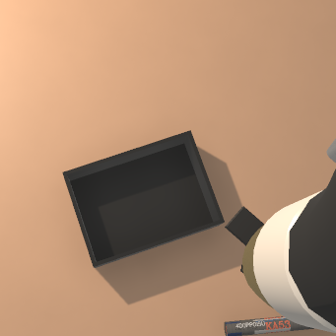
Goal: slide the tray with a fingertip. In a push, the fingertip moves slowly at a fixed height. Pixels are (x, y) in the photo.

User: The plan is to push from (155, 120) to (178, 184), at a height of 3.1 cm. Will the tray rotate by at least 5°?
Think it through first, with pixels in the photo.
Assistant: In the photo, it goes mostly down.
The center of mass is at (141, 200).
The push's line passes right of the center of mass.
Pushing down, right of the center of mass, turns it clockwise.
Answer: Yes
